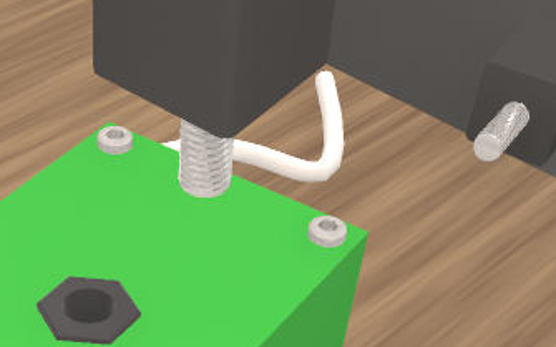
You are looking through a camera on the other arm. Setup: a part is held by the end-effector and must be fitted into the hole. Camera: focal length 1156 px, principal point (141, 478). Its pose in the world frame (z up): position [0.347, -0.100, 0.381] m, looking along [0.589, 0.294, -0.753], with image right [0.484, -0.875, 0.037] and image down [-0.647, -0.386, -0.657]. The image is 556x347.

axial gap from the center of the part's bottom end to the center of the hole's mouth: 0.0213 m
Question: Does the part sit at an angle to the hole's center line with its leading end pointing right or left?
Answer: right
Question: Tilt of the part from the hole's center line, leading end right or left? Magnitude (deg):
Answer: right, 2°
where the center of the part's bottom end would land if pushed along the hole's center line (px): (194, 292)
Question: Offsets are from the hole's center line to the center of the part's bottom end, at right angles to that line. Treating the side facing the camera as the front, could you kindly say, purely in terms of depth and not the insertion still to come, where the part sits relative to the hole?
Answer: Behind it
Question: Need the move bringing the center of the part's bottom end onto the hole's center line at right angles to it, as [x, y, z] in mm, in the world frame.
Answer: [-11.9, 13.1, 0.0]
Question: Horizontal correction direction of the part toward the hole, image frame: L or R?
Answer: L
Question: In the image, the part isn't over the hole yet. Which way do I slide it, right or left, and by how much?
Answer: Left, 17.1 mm
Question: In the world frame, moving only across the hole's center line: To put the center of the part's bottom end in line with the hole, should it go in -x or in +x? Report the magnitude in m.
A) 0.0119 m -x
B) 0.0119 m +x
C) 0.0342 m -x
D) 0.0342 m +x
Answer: A
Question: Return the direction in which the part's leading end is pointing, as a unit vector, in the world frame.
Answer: [0.09, 0.01, -1.00]
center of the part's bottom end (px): (204, 181)
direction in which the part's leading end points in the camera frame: [0.00, 0.59, 0.81]
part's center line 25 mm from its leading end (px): (213, 32)
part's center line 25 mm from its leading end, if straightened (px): (219, 23)
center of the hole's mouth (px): (88, 305)
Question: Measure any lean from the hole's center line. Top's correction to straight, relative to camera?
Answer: 5° away from the camera.
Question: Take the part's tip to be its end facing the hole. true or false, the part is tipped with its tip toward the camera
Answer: false
